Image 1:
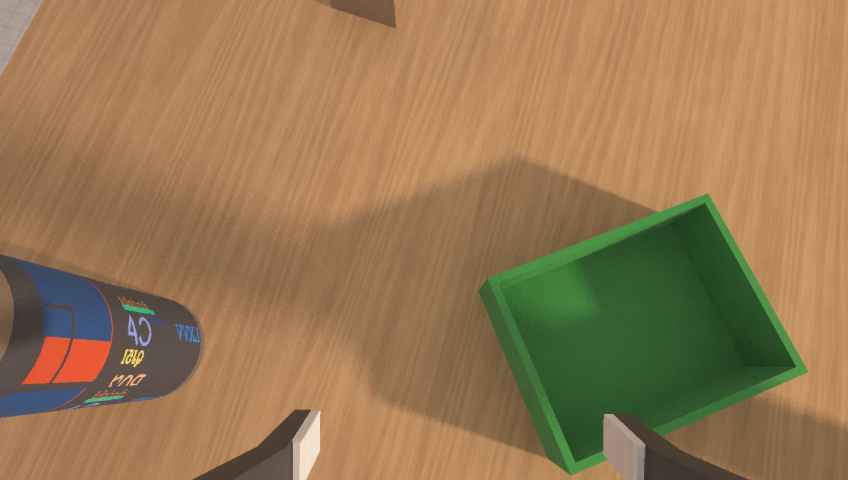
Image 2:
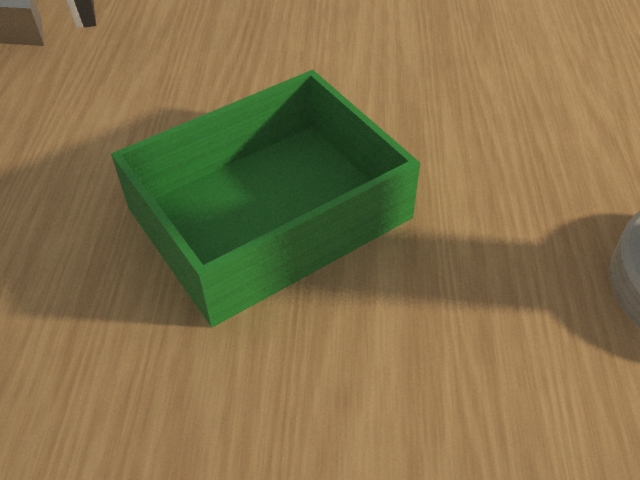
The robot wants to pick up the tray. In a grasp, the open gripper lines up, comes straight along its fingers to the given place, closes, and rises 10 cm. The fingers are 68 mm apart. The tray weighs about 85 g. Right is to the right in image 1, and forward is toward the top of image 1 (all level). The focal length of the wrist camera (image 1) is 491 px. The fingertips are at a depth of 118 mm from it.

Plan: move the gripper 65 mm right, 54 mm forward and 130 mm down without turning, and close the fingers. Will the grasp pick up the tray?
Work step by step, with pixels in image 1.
Open fingertips: (499, 290) and (628, 291)
Their height above the table: 16 mm
Way in: a finger hits the tray at (499, 306).
Answer: No

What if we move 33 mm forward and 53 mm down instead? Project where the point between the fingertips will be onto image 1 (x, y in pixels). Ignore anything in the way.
(448, 315)

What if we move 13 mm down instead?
(457, 425)

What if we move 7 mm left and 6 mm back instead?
(431, 458)

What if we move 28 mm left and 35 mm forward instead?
(349, 287)
